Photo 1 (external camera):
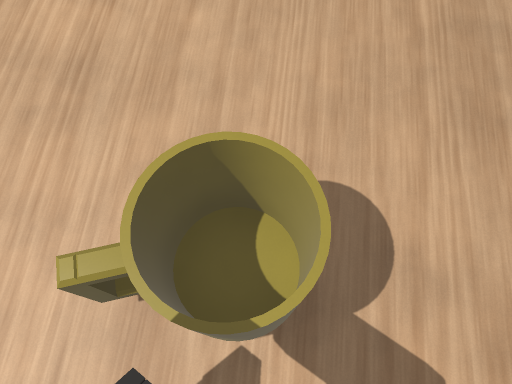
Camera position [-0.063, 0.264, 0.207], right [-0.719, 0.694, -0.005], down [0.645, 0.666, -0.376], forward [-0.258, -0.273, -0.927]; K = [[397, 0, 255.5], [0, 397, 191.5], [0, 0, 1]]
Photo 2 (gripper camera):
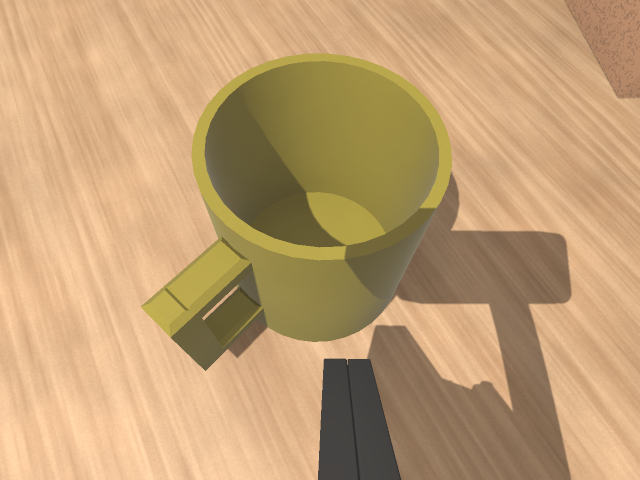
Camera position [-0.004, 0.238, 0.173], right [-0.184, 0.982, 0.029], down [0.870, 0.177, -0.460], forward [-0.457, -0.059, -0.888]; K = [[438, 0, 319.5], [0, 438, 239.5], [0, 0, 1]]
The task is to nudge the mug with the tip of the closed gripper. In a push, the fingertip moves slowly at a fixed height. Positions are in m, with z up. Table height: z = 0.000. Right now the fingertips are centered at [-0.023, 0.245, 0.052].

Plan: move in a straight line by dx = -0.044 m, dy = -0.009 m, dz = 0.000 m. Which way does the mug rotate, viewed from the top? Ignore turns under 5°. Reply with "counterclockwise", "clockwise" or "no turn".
counterclockwise

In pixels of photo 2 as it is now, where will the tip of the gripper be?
[340, 242]

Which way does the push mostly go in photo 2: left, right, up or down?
up

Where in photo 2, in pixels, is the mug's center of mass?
[307, 232]

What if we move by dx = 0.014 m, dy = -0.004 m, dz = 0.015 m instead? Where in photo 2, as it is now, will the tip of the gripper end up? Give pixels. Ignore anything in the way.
[320, 445]

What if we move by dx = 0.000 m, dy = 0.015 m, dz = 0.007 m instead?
[407, 400]

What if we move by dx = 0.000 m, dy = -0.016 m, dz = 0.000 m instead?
[287, 381]

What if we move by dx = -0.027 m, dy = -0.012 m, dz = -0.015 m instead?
[318, 308]
